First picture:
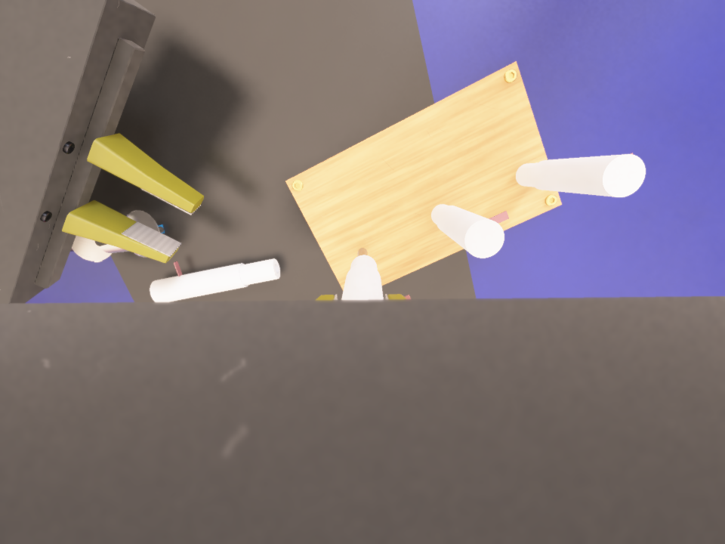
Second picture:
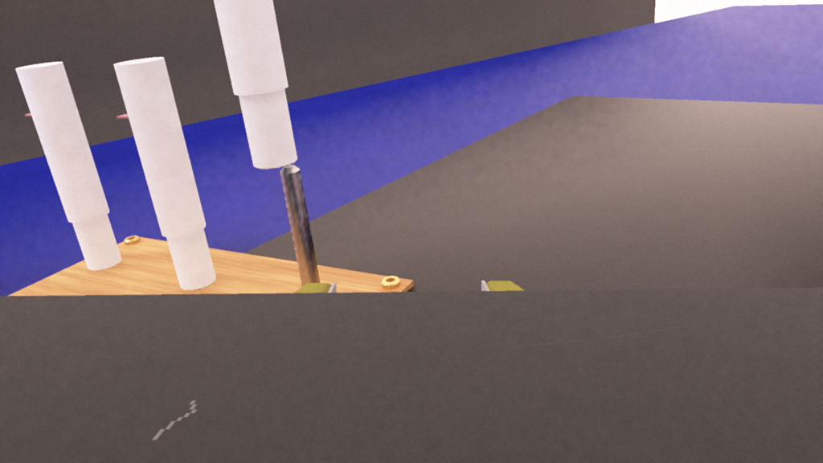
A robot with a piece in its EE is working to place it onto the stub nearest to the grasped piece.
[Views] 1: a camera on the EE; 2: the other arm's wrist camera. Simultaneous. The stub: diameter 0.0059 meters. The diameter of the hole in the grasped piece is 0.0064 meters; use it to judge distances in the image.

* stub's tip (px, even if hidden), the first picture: (361, 273)
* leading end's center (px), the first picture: (363, 267)
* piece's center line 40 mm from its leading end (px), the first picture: (362, 296)
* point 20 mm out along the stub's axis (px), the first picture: (360, 286)
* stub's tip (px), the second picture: (289, 166)
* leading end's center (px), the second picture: (275, 162)
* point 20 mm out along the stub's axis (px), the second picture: (276, 98)
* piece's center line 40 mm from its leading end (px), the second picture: (247, 19)
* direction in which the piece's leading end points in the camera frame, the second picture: [0.10, 0.91, 0.40]
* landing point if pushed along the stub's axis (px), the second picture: (276, 168)
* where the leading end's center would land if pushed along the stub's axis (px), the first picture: (363, 266)

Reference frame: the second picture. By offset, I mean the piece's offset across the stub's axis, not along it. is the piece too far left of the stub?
yes

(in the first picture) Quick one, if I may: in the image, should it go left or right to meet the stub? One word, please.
left

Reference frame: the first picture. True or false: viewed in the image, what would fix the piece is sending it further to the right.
False
